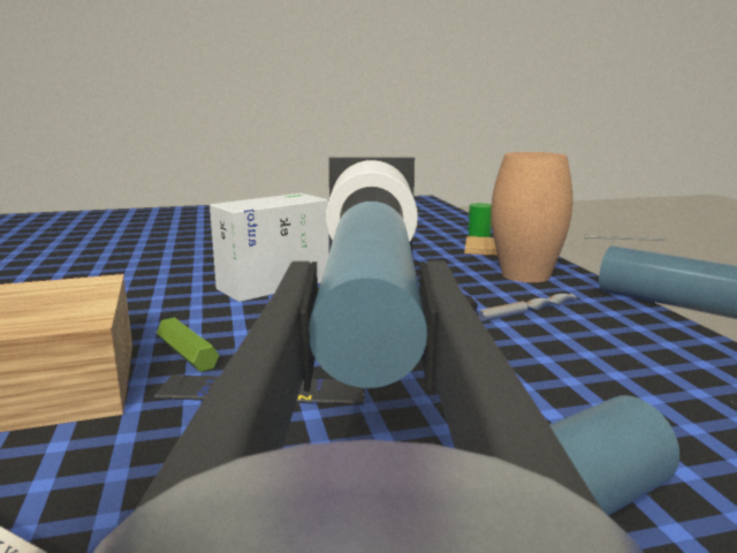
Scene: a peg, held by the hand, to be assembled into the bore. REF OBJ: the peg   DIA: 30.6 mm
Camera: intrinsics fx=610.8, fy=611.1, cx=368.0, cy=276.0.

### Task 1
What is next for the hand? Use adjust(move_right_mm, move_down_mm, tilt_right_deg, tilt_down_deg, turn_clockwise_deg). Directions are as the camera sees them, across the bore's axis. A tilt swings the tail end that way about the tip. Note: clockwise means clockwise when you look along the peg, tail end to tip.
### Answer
adjust(0.0, 0.0, 1, 0, 0)
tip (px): (371, 237)
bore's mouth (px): (371, 218)
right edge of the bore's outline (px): (403, 218)
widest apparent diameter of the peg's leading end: 72 px
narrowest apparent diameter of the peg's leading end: 70 px
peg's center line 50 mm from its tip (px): (370, 271)
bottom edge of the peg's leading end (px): (371, 271)
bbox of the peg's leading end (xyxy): [335, 201, 407, 271]
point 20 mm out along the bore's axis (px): (371, 227)
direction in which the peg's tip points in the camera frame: [0.01, -0.30, 0.95]
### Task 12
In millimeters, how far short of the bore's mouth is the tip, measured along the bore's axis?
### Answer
Can't tell exactly when looking along the axis: roughly 12 to 43 mm. A look from the side would help.
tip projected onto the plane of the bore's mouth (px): (371, 218)
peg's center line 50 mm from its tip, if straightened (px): (371, 271)
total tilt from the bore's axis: 1°
